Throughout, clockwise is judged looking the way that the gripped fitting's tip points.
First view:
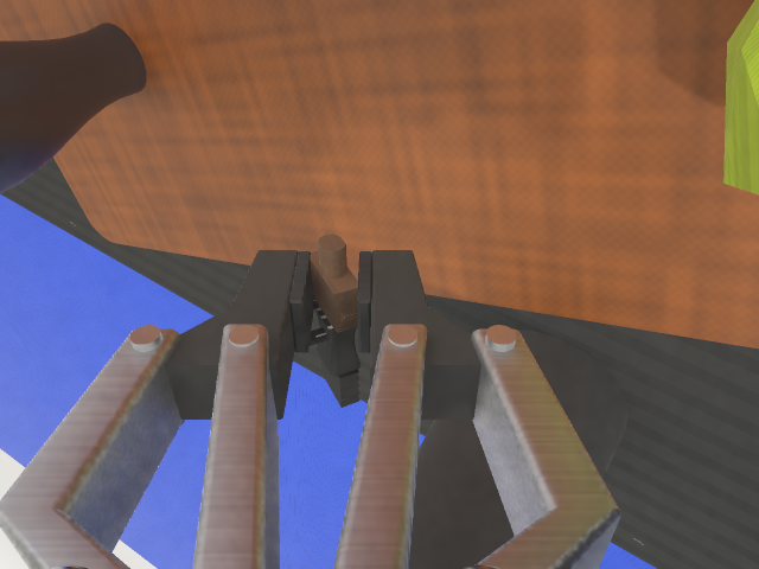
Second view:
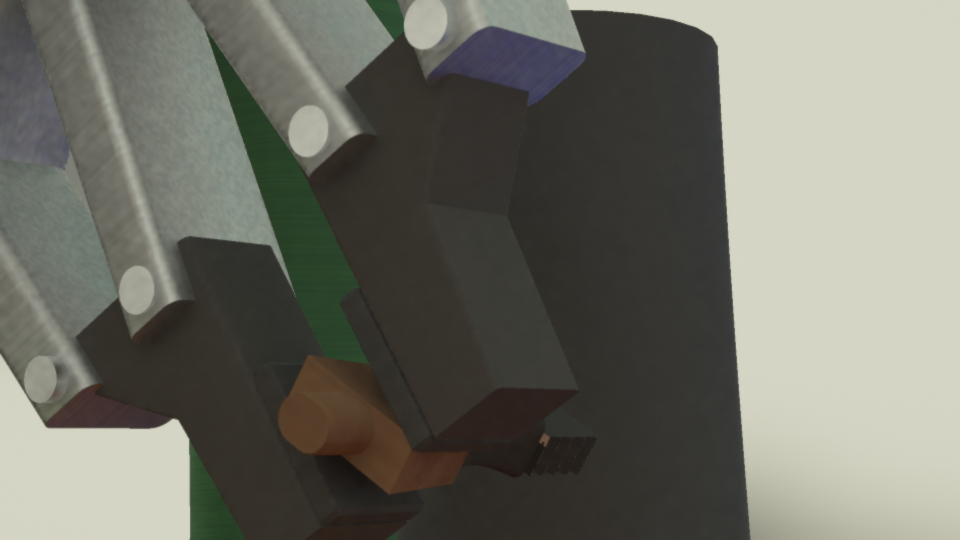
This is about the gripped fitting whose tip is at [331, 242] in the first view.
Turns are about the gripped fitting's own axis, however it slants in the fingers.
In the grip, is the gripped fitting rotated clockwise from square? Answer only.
Yes
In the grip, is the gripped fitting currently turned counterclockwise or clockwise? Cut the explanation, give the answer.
Clockwise
